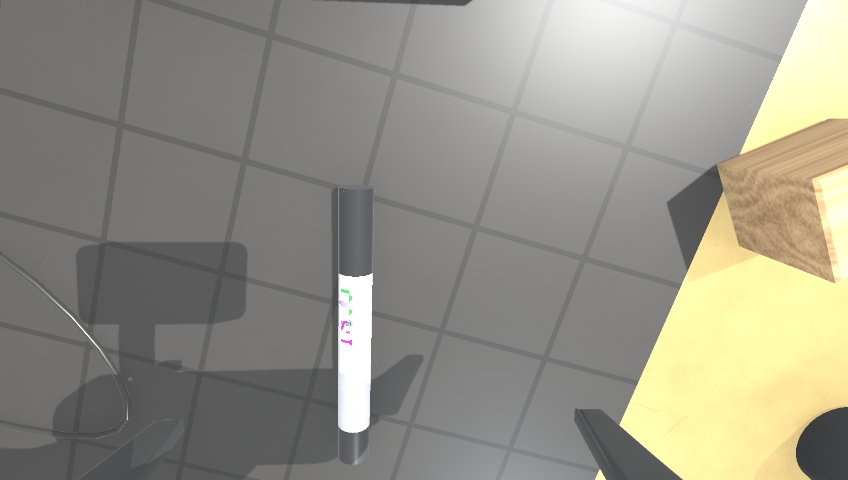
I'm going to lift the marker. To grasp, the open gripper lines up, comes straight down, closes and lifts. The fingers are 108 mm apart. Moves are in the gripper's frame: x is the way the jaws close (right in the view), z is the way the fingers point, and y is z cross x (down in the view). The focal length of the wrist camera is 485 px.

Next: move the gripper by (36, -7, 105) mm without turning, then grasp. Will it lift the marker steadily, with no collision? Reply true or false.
false
